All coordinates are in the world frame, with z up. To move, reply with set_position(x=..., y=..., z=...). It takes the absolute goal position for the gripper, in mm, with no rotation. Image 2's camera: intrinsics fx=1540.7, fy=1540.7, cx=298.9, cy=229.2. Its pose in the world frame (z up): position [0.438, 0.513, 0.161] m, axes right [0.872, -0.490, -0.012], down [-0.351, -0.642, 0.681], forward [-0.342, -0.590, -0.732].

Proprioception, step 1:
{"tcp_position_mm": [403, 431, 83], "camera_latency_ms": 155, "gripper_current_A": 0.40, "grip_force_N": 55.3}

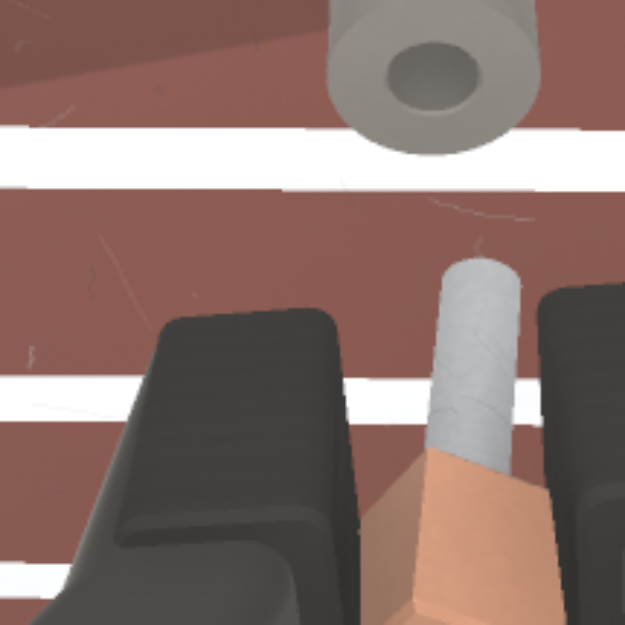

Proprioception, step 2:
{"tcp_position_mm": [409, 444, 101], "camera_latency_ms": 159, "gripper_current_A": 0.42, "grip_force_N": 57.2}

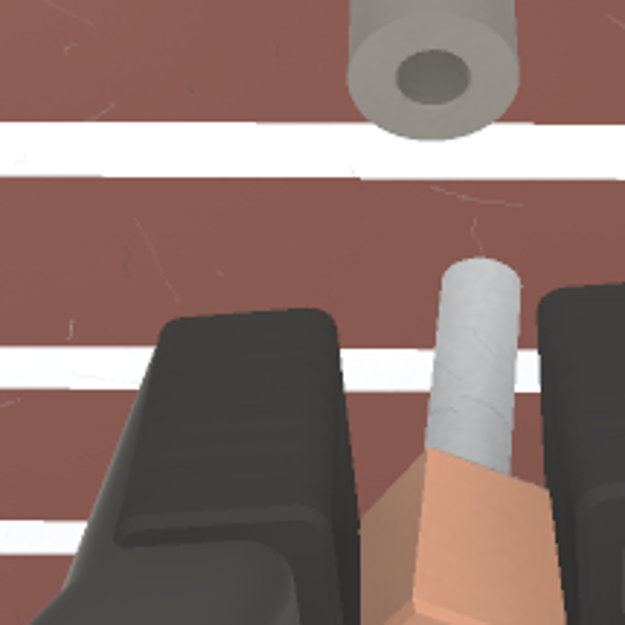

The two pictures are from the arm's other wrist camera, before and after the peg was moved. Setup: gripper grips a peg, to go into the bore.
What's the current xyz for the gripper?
[409, 444, 101]
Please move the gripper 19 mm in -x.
set_position(x=390, y=444, z=101)
